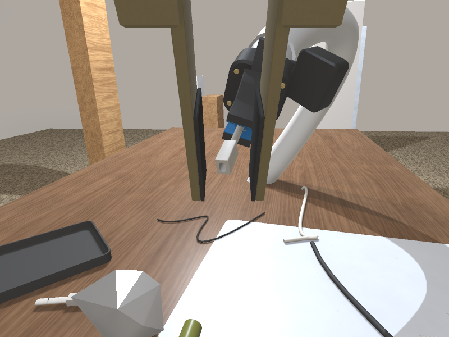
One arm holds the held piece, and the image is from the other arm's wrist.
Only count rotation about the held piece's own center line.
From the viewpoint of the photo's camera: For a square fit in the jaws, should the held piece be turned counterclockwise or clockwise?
clockwise
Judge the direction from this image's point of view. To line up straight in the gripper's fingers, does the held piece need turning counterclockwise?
no
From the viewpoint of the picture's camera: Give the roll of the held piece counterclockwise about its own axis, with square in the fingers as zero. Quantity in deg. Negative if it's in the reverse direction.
20
